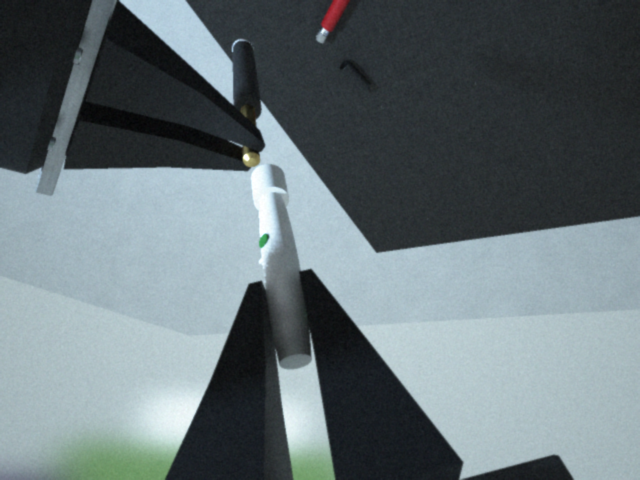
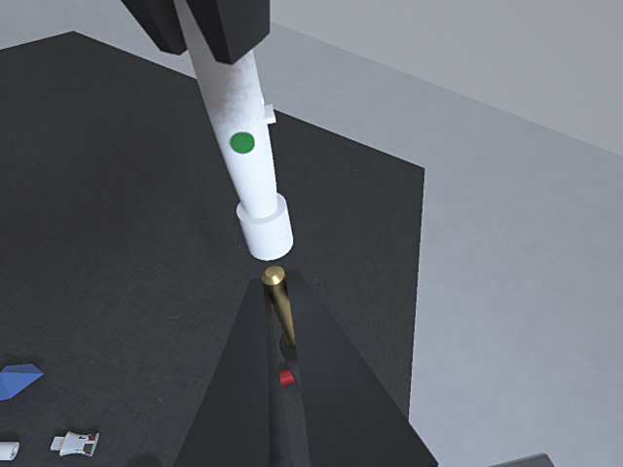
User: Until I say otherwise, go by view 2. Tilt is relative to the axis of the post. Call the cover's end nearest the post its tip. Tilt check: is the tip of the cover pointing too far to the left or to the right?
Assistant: left
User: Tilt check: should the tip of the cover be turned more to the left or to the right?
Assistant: right
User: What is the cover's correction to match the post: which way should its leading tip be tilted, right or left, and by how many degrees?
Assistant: Right, 2 degrees
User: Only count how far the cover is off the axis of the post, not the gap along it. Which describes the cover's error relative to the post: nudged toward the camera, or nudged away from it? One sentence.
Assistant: It's nudged away from the camera.
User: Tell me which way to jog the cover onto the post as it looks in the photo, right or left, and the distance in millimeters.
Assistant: Left, 3 millimeters
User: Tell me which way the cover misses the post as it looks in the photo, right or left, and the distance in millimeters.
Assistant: Right, 3 millimeters
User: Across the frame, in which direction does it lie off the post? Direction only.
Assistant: right
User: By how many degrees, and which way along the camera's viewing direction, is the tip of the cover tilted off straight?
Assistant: 2° toward the camera
